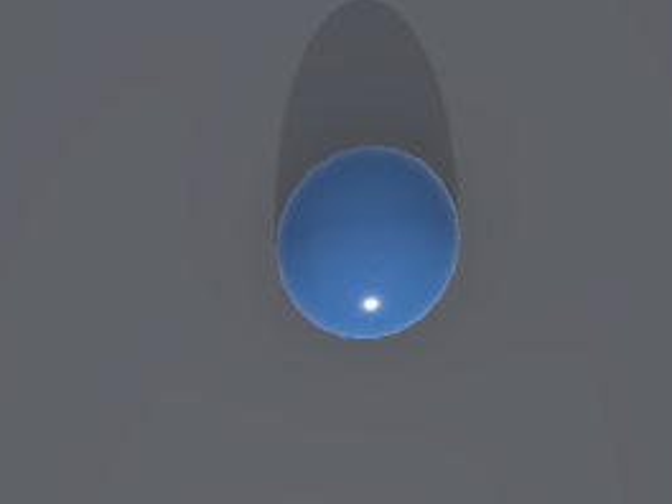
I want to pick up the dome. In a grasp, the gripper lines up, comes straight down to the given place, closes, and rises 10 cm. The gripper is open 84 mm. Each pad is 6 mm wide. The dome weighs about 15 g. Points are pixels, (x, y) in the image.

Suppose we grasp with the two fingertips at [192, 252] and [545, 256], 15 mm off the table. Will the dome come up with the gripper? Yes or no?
No
